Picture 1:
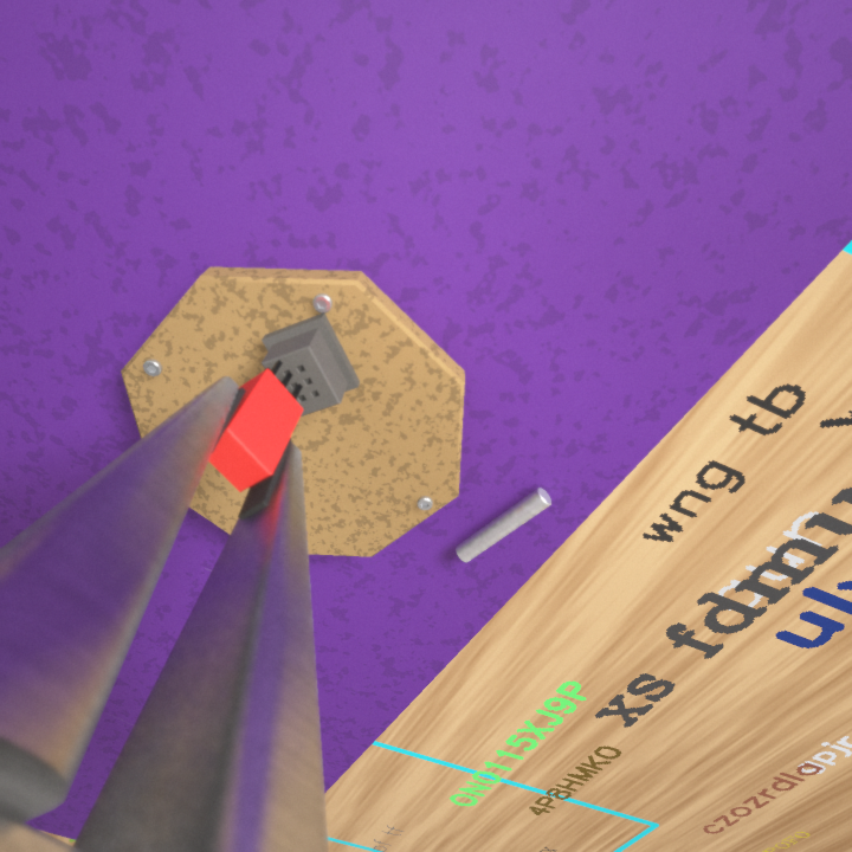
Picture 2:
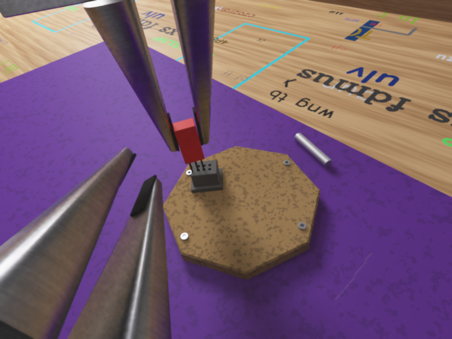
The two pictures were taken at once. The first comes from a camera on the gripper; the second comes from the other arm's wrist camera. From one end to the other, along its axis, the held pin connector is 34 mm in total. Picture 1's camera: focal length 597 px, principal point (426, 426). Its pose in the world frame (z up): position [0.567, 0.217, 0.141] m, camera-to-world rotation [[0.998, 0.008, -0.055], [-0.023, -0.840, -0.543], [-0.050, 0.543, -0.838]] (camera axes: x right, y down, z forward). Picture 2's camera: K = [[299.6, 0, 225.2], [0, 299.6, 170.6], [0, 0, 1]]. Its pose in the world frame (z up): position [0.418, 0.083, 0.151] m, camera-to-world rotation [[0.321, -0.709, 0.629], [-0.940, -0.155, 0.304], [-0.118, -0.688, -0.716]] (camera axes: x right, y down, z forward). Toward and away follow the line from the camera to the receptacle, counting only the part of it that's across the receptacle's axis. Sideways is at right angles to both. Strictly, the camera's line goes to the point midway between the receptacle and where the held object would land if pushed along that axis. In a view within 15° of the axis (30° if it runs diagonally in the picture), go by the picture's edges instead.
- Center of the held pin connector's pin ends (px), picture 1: (283, 378)
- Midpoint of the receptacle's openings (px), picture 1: (301, 384)
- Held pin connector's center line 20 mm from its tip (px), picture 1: (256, 423)
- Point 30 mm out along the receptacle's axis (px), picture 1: (265, 461)
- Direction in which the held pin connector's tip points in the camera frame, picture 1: [0.06, -0.52, 0.85]
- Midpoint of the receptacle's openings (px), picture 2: (204, 167)
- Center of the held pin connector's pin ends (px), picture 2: (197, 168)
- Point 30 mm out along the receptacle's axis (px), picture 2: (194, 129)
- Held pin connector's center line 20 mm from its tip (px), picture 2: (189, 143)
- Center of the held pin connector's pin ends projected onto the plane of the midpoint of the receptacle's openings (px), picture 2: (198, 170)
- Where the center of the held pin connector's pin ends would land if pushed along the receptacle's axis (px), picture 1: (285, 374)
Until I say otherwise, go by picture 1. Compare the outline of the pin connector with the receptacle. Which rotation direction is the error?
Counterclockwise
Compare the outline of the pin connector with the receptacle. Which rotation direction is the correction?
Clockwise
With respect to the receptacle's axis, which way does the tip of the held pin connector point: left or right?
Right
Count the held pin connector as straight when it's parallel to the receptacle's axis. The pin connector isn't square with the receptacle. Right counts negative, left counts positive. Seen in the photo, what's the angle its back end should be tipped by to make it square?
-2°
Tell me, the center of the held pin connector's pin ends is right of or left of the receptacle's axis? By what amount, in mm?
4.1 mm left
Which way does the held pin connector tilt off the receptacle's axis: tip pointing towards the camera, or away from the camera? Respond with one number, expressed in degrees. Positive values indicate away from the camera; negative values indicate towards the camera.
+1
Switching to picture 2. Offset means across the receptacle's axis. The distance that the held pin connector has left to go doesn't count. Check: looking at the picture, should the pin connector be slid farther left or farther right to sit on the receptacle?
Farther right
